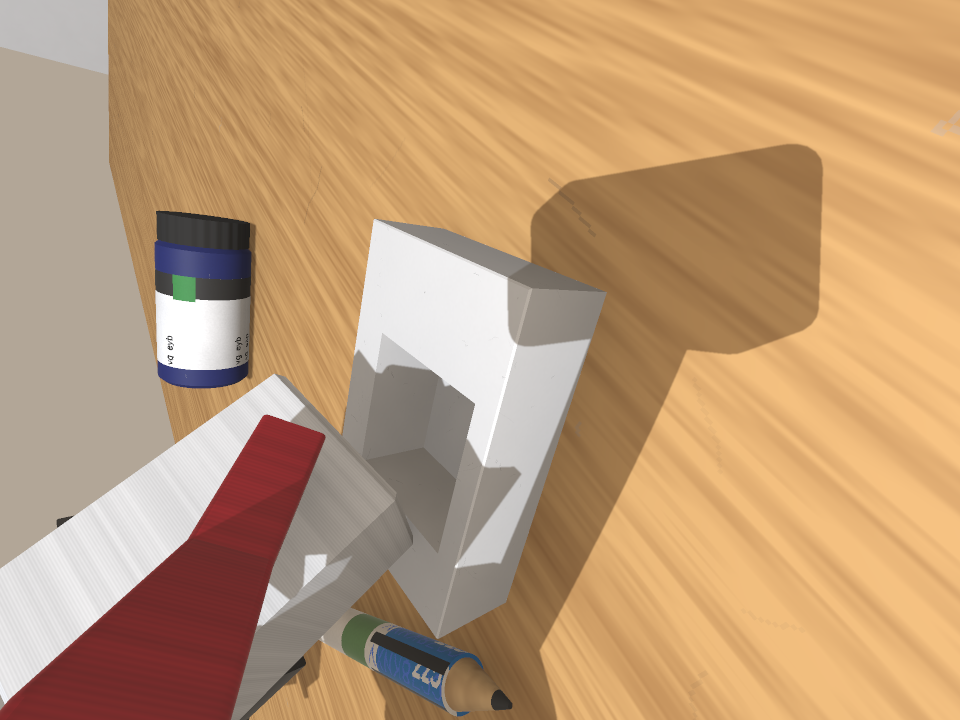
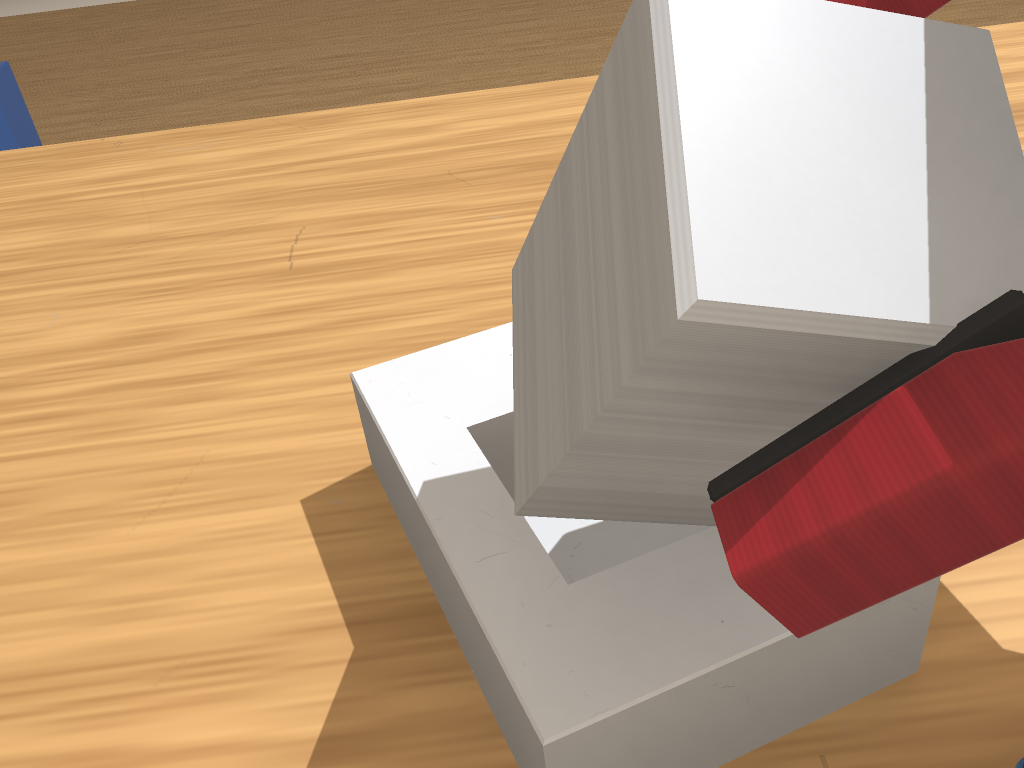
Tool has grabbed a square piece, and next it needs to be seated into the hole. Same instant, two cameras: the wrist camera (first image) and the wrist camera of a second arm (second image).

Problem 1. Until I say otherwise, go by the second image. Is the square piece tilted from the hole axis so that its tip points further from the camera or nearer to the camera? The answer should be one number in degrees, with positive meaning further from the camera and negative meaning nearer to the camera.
29

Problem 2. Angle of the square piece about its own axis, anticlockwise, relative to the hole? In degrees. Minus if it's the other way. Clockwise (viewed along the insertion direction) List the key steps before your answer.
Across its tip, its midline runs from (520,390) to (747,408)
Matched to the hole, that would run from (528,431) to (735,370)
So it's rolled about 21° clockwise
=> -21

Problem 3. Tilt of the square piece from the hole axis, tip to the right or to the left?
left

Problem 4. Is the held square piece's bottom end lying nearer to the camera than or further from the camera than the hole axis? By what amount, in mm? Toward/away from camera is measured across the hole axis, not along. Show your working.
The second image: tip at (636,399), hole at (625,456)
The first image: tip at (354,462), hole at (408,437)
Let g be the gap along the axis, d the offset away from the second image's camera, and s the offset to the right in the second image
s ≈ 1.7 mm
In the second image it looks 7.2 mm out along the axis: 0.75 g + 0.66 d - 0.01 s = 7.2
In the first image it looks 11.4 mm out along the axis: 0.85 g - 0.47 d - 0.22 s = 11.4
Solving: g = 12.2 mm, d = -3.0 mm
=> 3.0 mm nearer
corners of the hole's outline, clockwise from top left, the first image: (382,332), (475,403), (437,553), (361,460)
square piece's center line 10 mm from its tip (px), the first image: (312,498)
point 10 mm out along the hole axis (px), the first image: (366,445)
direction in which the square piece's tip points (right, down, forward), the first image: [0.69, -0.60, 0.40]
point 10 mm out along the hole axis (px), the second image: (623,399)
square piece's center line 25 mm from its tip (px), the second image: (716,310)
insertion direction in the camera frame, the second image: [0.10, 0.80, 0.59]
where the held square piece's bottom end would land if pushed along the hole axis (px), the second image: (638,470)
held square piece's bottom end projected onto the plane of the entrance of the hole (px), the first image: (406,450)

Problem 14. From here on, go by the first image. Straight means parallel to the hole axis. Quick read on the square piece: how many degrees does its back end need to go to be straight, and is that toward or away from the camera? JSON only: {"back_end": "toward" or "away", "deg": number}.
{"back_end": "toward", "deg": 18}

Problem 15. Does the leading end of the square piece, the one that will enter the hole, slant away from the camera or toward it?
toward
